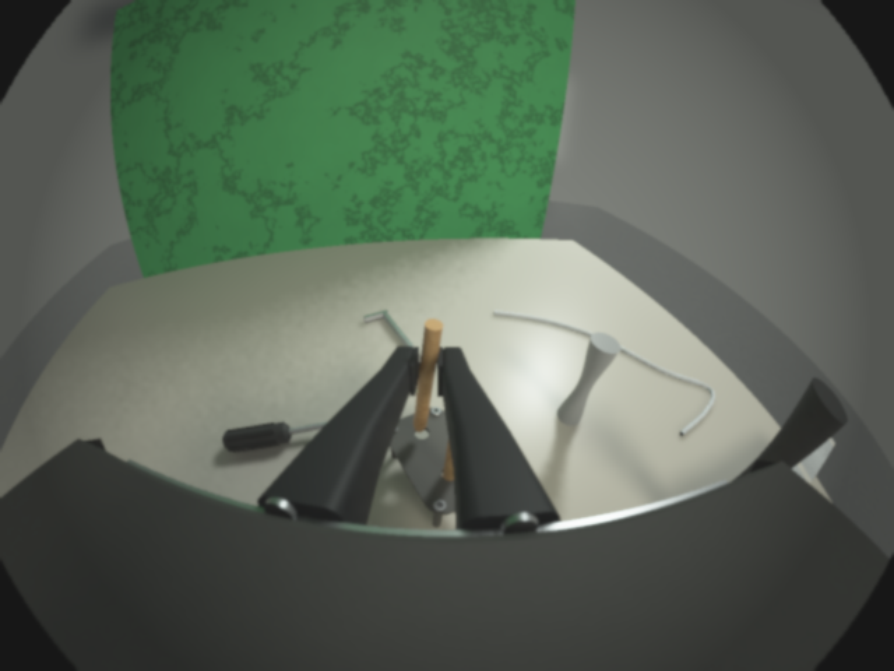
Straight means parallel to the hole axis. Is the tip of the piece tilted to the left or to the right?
The tip is tilted to the left.

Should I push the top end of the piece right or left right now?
Left

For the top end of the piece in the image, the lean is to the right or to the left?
right

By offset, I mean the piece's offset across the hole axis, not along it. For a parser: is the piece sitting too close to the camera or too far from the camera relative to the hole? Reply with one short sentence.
It is too close to the camera.

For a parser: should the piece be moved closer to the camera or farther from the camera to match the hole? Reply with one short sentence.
It should be moved farther from the camera.

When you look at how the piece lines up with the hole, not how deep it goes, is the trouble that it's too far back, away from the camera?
No

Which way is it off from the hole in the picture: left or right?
Left

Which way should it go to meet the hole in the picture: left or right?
Right

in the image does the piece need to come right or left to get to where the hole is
right
